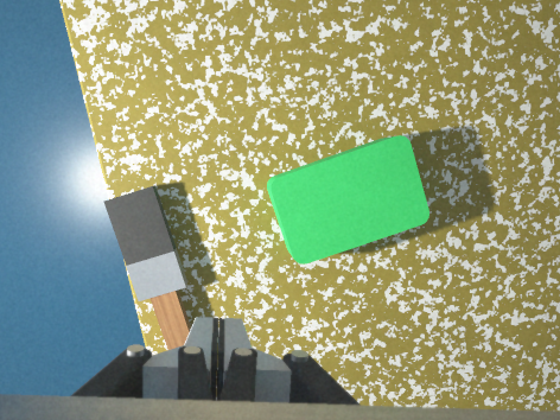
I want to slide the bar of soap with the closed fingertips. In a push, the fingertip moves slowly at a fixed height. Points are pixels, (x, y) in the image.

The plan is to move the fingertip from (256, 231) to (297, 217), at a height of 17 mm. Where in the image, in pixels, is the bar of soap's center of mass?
(344, 199)

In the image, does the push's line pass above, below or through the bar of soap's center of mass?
Through it

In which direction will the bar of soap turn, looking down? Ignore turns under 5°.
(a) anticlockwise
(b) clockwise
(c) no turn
c
